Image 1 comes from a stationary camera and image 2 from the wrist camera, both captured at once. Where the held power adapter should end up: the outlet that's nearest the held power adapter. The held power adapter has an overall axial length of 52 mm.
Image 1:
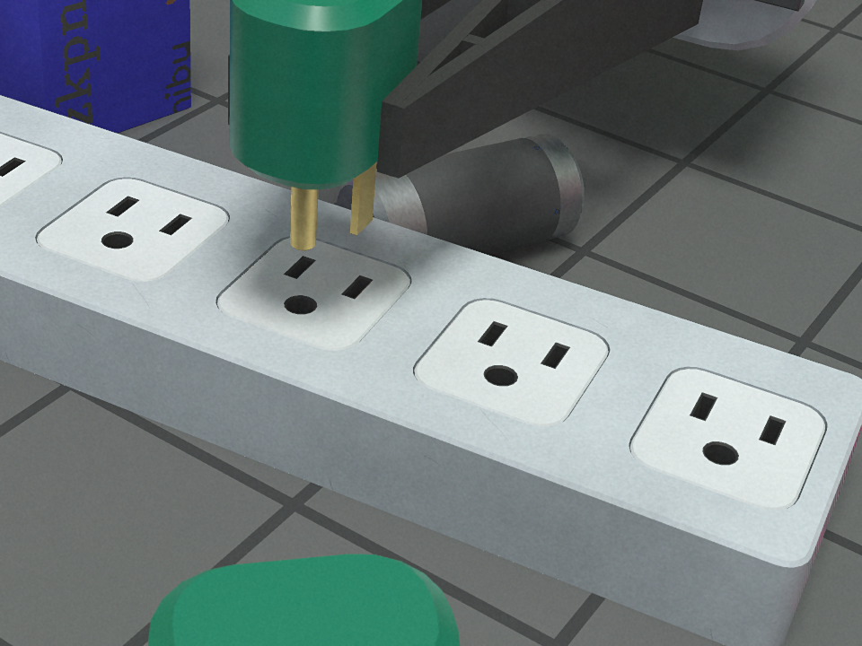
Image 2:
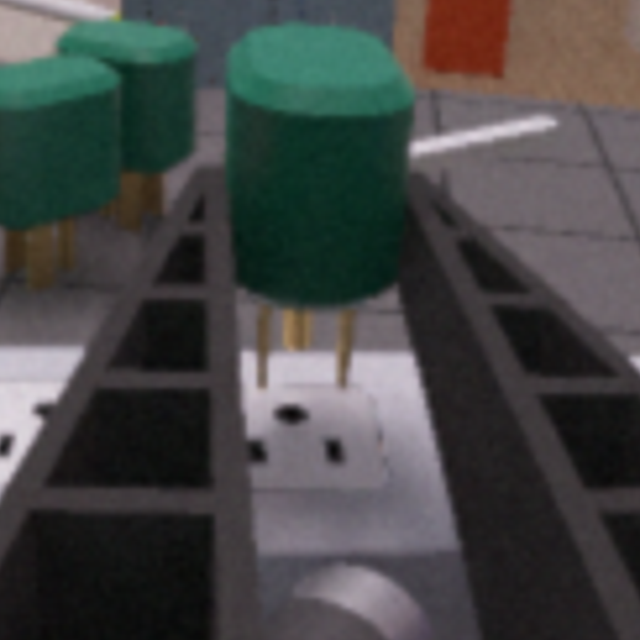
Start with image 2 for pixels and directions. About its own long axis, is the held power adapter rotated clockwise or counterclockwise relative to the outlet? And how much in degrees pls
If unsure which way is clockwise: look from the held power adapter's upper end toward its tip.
0.0°
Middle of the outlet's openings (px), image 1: (315, 289)
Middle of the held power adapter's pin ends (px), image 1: (318, 230)
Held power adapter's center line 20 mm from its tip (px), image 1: (322, 136)
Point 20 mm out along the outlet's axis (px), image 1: (319, 200)
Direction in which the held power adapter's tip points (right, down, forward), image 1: [-0.08, 0.81, 0.59]
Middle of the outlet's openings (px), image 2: (293, 433)
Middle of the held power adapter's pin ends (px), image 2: (298, 364)
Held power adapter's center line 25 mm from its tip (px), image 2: (308, 223)
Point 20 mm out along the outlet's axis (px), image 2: (301, 329)
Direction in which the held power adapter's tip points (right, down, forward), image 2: [-0.03, 0.88, 0.47]
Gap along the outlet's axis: 13.5 mm
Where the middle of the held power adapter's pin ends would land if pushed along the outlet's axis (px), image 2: (293, 433)
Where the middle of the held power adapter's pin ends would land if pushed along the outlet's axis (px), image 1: (315, 289)
